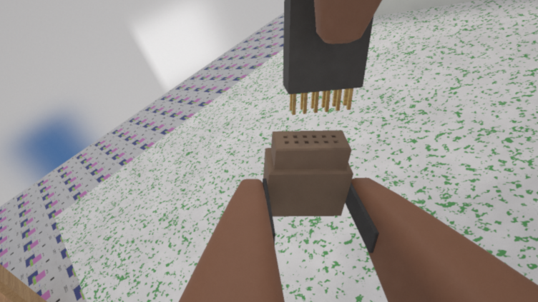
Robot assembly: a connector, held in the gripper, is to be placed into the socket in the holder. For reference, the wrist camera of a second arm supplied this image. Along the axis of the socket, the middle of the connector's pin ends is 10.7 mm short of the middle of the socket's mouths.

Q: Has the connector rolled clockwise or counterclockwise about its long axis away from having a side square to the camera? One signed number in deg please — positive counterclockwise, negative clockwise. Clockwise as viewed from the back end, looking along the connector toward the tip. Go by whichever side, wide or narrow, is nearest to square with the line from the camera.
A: 17.6
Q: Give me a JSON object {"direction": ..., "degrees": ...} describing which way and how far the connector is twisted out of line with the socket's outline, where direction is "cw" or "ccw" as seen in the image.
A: {"direction": "ccw", "degrees": 3.4}
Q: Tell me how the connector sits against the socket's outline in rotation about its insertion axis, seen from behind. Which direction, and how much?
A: Counterclockwise, 3.4 degrees
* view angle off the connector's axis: 66.5°
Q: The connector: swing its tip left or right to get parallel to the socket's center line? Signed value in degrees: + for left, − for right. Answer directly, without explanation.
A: 4.8
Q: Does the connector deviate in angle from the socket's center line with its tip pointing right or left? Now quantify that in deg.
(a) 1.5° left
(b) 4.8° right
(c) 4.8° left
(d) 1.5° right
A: b
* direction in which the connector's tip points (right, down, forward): [0.08, 0.83, 0.55]
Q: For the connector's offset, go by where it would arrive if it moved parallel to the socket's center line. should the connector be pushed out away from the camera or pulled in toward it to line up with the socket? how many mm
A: pushed out away from the camera, 3 mm
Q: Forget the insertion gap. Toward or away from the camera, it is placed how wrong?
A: Too much toward the camera
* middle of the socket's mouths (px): (310, 139)
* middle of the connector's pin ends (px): (319, 109)
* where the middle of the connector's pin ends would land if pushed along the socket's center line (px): (312, 146)
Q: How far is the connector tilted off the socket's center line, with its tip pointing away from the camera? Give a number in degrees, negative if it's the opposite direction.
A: -4.9
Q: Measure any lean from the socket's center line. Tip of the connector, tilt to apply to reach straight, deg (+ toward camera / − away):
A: -4.9°
